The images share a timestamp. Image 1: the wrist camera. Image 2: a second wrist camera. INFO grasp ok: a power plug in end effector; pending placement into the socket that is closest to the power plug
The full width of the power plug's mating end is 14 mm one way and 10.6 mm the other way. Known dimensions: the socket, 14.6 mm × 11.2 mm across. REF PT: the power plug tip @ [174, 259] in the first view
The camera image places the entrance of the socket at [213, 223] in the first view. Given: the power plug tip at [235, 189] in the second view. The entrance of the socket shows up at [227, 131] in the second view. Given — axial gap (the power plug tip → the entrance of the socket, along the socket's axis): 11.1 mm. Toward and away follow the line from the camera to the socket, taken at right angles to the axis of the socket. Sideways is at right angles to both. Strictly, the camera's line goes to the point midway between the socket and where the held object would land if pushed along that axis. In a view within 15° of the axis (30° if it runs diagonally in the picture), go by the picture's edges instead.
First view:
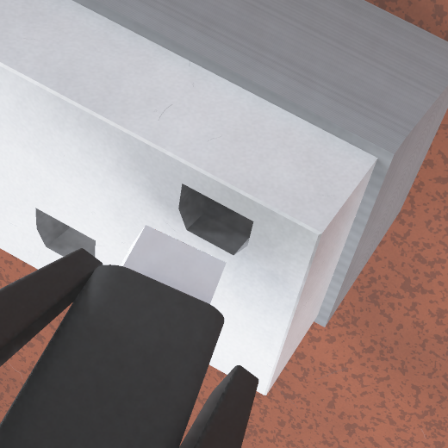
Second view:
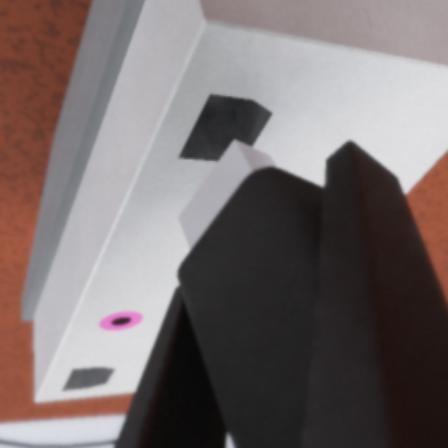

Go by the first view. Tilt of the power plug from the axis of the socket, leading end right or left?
Left
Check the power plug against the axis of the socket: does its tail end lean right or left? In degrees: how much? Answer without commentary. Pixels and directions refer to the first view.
16° right
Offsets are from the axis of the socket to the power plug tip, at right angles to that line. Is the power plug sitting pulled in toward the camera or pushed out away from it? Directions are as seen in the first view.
Pulled in toward the camera, 1.2 mm.
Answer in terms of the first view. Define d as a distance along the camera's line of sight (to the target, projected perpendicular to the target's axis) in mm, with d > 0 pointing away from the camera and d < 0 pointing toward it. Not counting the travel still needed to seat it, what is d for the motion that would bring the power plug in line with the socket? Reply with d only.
1.2
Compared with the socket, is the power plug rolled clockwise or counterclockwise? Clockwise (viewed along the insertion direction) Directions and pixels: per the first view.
Clockwise
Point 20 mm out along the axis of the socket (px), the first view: [135, 302]
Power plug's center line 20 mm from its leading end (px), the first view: [121, 370]
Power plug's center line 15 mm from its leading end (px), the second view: [272, 263]
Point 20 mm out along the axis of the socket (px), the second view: [257, 244]
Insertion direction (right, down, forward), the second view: [-0.25, -0.76, 0.60]
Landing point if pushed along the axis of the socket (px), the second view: [220, 130]
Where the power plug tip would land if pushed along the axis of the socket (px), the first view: [214, 218]
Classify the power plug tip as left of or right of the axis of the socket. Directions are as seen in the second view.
Left
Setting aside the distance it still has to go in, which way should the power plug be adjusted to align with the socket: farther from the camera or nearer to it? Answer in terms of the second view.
Farther
